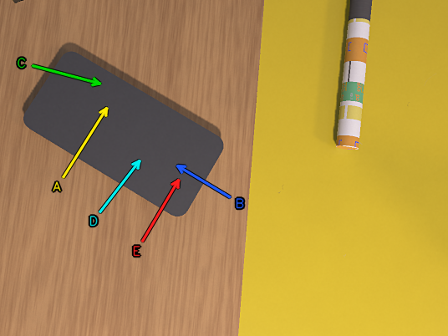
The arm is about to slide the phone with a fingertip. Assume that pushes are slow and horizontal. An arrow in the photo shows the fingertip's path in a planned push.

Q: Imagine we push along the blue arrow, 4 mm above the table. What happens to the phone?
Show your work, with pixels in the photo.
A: The push goes from (229, 197) to (177, 165).
In the photo, it goes mostly left.
The center of mass is at (123, 132).
The push's line passes through the center of mass.
Pushing left, through the center of mass, slides it with almost no turn.
Answer: It slides along with almost no turn.
